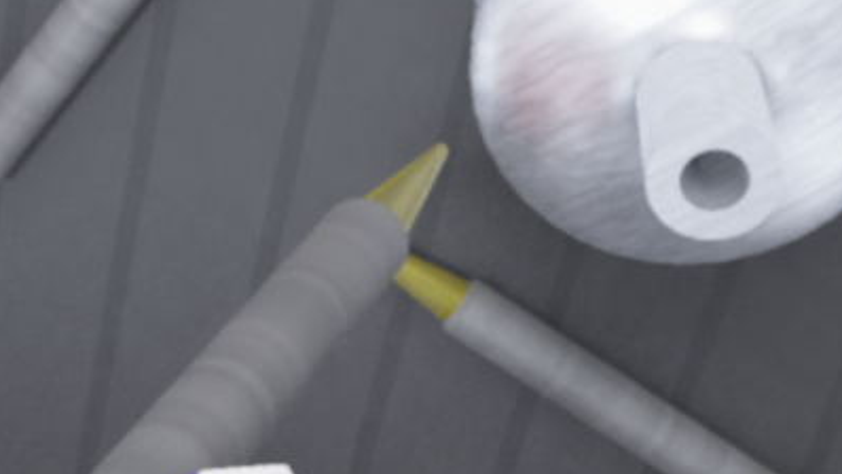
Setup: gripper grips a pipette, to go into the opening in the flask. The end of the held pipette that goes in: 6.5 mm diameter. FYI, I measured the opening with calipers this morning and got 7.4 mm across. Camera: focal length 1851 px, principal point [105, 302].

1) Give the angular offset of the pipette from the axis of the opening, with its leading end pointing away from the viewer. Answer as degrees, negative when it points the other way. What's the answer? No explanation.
2

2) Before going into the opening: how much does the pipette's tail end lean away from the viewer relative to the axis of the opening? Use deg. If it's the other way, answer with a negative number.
-2

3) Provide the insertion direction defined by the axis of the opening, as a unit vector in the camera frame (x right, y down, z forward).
[0.20, -0.48, 0.85]

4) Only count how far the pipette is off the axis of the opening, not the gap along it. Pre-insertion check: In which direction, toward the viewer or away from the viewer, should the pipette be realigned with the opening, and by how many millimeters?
Away from the viewer, 8.7 mm

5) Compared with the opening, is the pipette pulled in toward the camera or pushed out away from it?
Pulled in

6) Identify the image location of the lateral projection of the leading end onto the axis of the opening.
[720, 210]

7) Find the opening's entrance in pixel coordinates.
[714, 180]

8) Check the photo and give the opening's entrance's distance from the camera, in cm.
21.0 cm

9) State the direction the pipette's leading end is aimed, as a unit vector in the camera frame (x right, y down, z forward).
[0.45, -0.44, 0.78]

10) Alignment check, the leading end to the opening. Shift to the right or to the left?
right

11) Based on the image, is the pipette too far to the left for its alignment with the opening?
Yes

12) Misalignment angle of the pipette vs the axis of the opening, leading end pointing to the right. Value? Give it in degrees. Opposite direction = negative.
15

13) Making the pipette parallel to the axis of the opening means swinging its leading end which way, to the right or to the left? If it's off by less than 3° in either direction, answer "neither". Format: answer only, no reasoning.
left

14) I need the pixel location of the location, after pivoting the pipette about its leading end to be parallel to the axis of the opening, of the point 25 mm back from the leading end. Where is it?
[429, 257]

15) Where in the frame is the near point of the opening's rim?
[714, 149]

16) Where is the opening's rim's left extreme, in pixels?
[678, 182]

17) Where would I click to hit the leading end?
[441, 149]

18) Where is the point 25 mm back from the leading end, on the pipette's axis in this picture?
[359, 246]

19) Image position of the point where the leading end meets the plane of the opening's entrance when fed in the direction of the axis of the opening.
[445, 121]

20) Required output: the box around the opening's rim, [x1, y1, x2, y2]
[678, 149, 750, 211]

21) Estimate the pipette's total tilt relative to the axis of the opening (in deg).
15°
